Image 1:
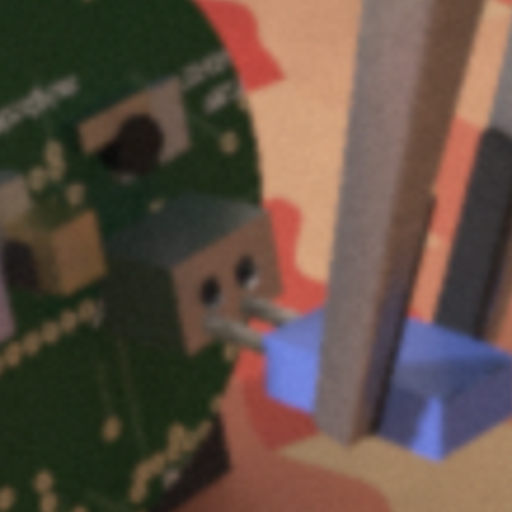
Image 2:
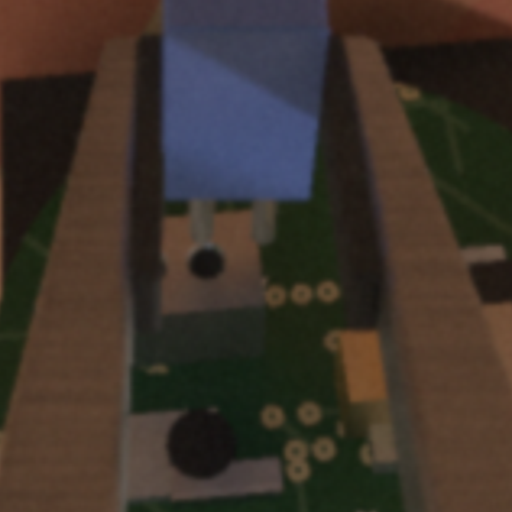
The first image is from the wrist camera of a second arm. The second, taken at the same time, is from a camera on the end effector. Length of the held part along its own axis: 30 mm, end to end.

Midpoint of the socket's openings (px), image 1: x=229, y=281
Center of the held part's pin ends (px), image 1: x=227, y=314
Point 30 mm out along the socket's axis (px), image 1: x=483, y=345
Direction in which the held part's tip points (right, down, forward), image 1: [-0.85, -0.31, 0.42]
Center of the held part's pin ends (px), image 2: x=232, y=234
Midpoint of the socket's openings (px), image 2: x=177, y=263
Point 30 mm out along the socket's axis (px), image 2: x=164, y=64
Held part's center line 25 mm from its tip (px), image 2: x=242, y=43
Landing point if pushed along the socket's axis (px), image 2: x=232, y=254
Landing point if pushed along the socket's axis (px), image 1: x=197, y=306
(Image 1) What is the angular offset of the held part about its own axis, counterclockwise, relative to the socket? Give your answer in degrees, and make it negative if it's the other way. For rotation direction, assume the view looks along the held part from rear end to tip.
-4
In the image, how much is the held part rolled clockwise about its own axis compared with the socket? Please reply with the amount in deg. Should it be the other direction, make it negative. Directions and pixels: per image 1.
4
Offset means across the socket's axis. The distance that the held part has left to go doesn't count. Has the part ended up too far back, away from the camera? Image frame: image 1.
No
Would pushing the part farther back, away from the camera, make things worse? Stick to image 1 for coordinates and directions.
No
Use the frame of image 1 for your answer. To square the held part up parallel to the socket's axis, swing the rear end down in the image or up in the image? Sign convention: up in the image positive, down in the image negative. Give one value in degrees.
5
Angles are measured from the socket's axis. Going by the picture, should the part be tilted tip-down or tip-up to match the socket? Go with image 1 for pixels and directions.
tip-down
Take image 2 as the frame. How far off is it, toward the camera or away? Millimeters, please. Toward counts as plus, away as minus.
-0.7 mm
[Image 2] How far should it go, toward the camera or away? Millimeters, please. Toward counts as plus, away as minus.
+0.7 mm
